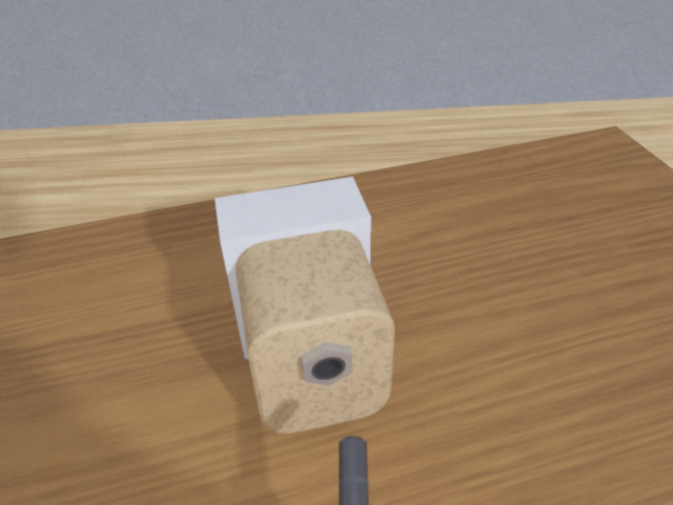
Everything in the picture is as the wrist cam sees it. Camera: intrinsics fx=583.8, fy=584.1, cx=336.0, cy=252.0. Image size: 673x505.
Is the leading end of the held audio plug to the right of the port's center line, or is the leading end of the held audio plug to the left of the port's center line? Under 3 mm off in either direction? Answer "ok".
ok
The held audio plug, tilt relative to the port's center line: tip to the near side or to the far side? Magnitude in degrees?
12° to the near side
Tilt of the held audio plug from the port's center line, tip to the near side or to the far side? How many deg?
12° to the near side
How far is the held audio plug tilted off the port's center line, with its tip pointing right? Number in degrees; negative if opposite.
15
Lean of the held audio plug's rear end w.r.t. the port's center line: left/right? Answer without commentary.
left
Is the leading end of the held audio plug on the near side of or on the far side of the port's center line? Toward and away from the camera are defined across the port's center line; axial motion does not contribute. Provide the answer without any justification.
near side
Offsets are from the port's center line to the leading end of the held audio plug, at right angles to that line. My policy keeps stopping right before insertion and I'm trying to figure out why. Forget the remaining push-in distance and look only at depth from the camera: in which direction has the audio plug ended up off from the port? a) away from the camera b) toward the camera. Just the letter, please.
b
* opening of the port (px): (328, 368)
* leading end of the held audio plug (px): (352, 439)
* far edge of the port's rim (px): (330, 376)
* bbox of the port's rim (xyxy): [315, 359, 341, 377]
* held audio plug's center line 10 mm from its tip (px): (353, 485)
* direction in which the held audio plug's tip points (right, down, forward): [0.00, -0.82, 0.58]
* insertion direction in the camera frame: [-0.23, -0.64, 0.74]
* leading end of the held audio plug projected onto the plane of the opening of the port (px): (331, 362)
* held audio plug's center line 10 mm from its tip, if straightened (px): (364, 480)
